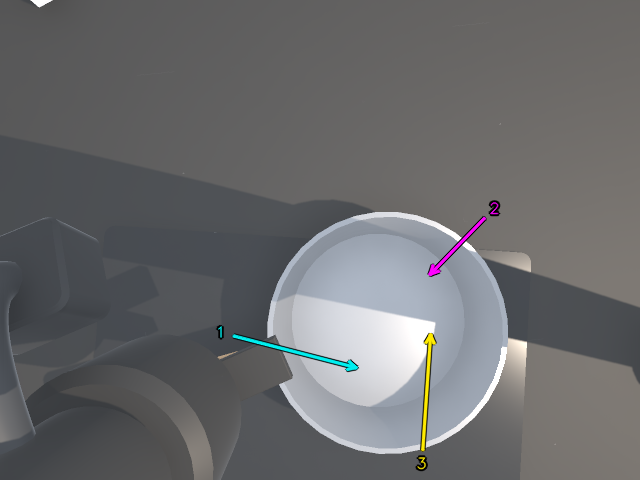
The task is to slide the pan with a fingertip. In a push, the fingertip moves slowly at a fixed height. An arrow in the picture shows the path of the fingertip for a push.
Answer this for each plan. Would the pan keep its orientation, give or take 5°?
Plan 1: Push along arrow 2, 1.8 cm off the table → Yes
